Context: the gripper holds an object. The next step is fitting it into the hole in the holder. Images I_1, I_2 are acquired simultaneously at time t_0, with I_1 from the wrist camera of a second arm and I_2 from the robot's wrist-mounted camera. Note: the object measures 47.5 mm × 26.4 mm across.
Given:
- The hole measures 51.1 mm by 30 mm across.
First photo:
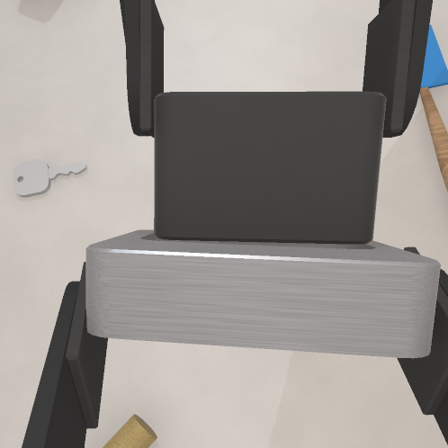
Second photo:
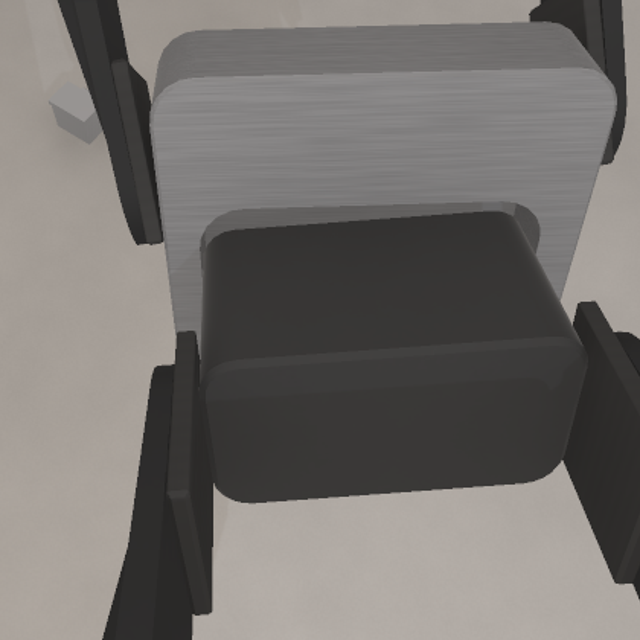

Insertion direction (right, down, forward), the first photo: [-0.03, 0.99, 0.16]
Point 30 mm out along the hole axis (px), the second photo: (394, 430)
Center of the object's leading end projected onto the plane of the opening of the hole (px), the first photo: (257, 239)
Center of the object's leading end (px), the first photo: (257, 235)
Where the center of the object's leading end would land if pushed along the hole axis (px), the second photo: (360, 286)
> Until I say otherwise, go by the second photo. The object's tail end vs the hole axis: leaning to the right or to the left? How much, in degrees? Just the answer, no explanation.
Right, 1°
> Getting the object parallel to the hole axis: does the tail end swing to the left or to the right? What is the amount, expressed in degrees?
Left, 1°
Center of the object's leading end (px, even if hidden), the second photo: (361, 290)
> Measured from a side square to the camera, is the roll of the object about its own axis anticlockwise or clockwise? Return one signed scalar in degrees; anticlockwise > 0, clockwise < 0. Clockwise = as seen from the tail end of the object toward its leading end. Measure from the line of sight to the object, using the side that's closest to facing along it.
-11
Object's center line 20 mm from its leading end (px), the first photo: (261, 148)
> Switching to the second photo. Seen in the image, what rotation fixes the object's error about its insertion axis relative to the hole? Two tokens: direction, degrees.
clockwise 2
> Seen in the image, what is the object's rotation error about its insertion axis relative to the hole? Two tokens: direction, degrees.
anticlockwise 2
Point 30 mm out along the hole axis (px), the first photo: (260, 107)
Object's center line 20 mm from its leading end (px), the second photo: (380, 376)
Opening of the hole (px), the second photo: (366, 286)
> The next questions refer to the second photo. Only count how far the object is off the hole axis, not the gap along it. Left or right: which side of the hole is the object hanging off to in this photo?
left
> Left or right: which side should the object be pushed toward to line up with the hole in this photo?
right
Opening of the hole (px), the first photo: (253, 239)
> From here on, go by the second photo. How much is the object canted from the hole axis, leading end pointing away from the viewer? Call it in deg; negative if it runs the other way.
2
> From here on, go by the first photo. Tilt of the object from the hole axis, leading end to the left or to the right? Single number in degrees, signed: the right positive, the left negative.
1
